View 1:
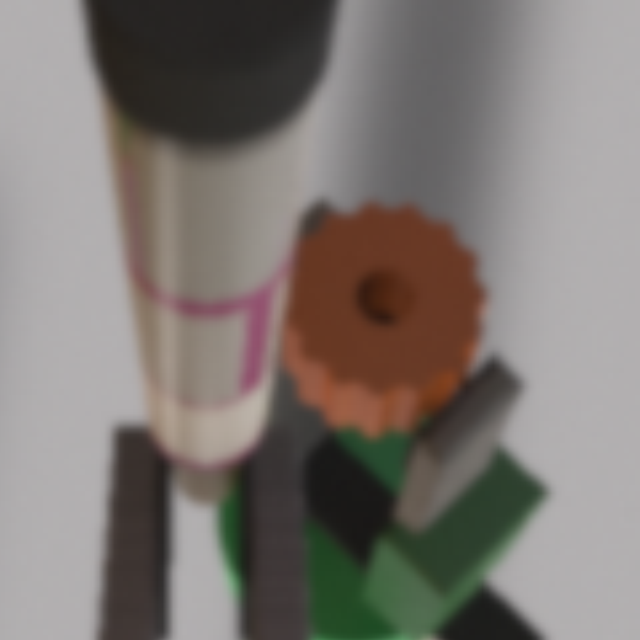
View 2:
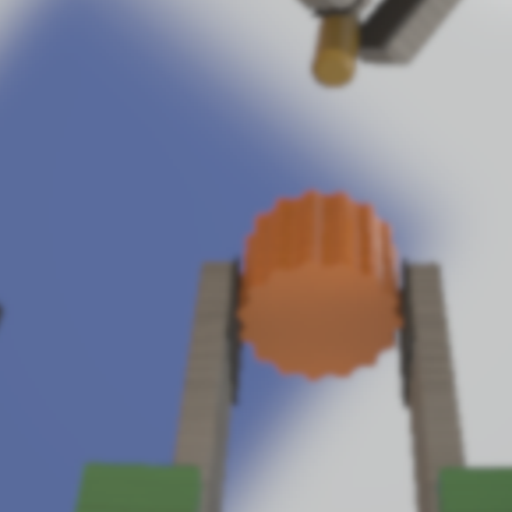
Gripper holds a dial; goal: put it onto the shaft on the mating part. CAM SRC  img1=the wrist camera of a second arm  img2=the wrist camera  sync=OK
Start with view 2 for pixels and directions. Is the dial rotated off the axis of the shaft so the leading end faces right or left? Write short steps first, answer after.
Leading end at [320, 250]
10 mm back along its center line: [320, 286]
If it were straight, that would be at [315, 285]
The difference has a component of 4.4 px right
At about 5.67 px/mm, that's 4.4 / 5.67 = 0.8 mm
Its rear end leans asin(0.8 / 10) = 5° that way, so its leading end points left
Answer: left
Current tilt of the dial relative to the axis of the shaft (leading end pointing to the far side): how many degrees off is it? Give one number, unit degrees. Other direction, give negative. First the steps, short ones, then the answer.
Leading end at [320, 250]
10 mm back along its center line: [320, 286]
If it were straight, that would be at [315, 285]
The difference has a component of 0.1 px to the far side
At about 4.28 px/mm, that's 0.1 / 4.28 = 0.0 mm
Its rear end leans asin(0.0 / 10) = 0° that way
Answer: 0
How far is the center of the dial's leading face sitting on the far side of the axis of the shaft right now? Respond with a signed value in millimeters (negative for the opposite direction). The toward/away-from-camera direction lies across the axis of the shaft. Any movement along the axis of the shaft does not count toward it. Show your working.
Leading end at [320, 250], shaft at [332, 72]
Gap along the axis ≈ 4.7 mm
Pushed straight on, it lands at [322, 235]
Its miss has a component of 162.1 px to the far side
Scale that way ≈ 4.69 px/mm
Offset = 162.1 / 4.69 = 34.6 mm
Answer: 34.6
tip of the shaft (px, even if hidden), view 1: [205, 477]
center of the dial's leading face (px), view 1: [385, 296]
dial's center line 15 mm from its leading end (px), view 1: [379, 333]
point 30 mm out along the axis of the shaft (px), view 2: [317, 172]
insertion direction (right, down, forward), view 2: [0.08, -0.59, 0.80]
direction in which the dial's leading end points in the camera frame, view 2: [0.01, -0.61, 0.80]
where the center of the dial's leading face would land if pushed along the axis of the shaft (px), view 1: [389, 285]
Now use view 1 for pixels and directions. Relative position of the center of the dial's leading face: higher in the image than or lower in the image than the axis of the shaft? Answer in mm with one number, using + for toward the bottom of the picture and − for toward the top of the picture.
-25.2
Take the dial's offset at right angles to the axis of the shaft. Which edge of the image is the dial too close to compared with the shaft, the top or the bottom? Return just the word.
top
